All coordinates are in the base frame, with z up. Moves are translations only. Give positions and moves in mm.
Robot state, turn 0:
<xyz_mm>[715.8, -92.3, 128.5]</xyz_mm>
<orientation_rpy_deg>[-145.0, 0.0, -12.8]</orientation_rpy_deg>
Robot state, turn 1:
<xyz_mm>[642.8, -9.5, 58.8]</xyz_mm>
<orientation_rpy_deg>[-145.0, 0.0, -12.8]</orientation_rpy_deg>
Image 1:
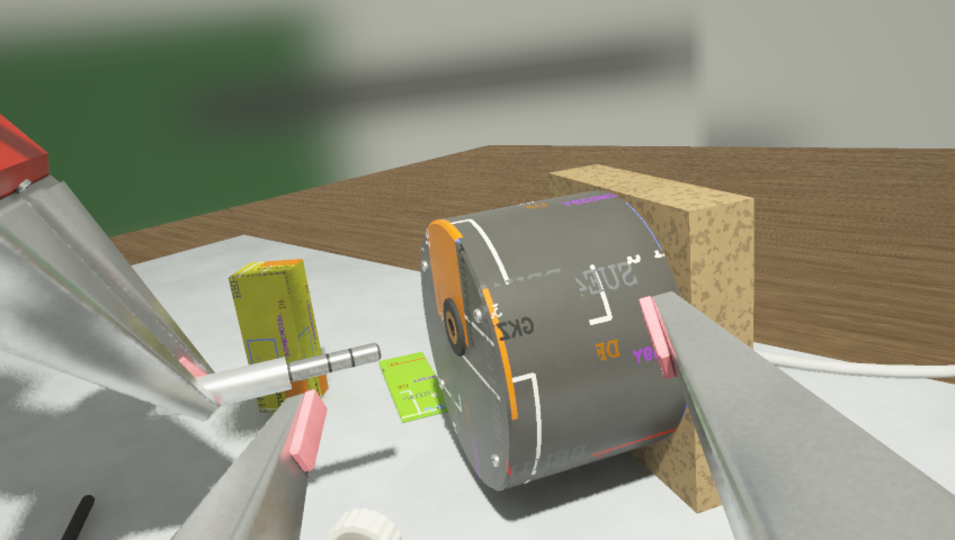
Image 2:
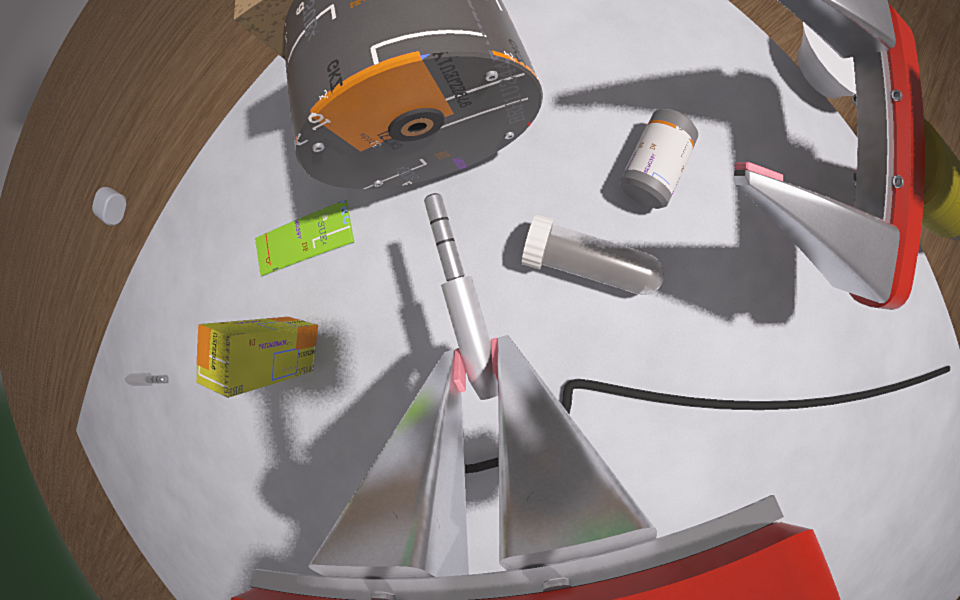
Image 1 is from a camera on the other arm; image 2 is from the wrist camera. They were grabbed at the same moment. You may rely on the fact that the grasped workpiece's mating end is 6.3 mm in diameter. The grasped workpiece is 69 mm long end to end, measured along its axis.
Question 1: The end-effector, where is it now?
[642.8, -9.5, 58.8]
